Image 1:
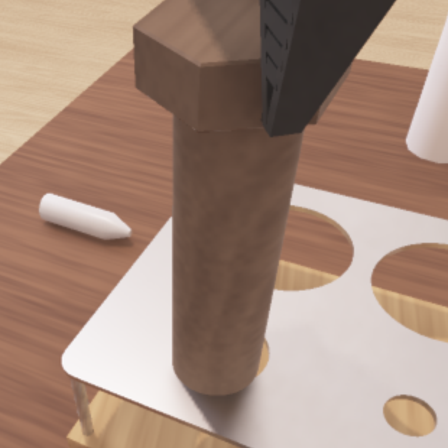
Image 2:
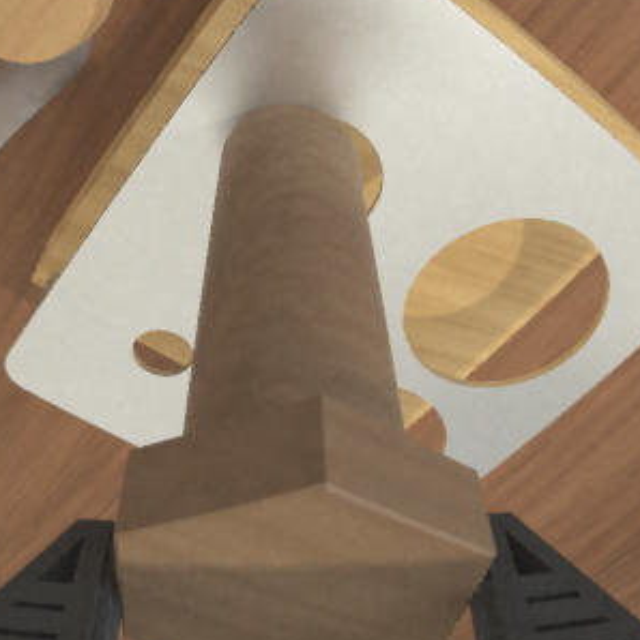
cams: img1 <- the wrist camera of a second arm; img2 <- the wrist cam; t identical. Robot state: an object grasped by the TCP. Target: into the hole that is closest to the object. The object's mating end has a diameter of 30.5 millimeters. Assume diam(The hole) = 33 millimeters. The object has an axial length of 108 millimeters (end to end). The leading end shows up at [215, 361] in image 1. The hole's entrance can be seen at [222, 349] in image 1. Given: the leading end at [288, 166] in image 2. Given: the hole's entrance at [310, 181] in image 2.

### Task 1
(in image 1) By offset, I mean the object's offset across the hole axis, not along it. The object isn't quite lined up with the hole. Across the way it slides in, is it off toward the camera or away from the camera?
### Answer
toward
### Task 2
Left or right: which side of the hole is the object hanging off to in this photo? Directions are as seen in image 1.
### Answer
left
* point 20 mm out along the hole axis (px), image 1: [227, 309]
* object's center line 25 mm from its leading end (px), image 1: [220, 309]
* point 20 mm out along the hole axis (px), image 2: [314, 228]
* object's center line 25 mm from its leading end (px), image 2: [289, 226]
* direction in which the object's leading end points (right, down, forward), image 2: [0.00, -0.48, 0.88]
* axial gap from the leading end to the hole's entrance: 0 mm
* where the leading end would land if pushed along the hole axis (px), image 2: [288, 165]
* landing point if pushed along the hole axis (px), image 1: [215, 361]
